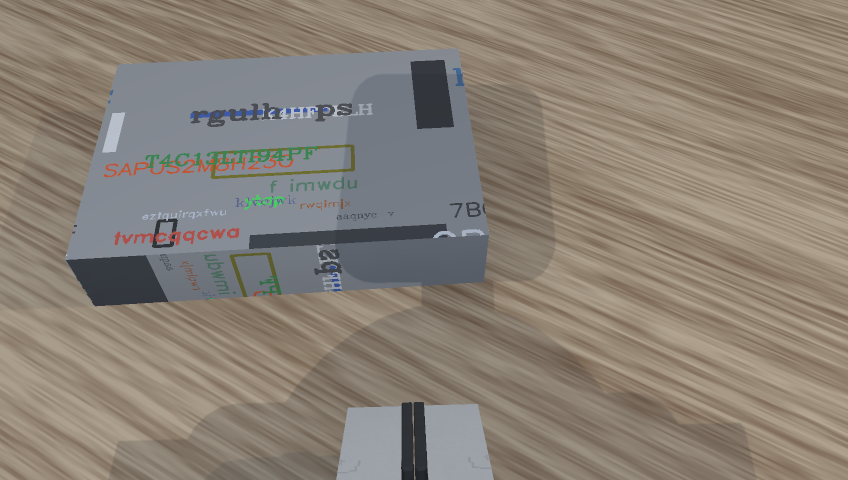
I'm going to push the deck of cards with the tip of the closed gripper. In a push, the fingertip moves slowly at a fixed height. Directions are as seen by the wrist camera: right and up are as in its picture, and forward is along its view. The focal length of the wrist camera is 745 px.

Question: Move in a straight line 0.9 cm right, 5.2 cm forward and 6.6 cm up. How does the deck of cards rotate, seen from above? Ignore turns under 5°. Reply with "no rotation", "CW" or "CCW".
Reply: CCW
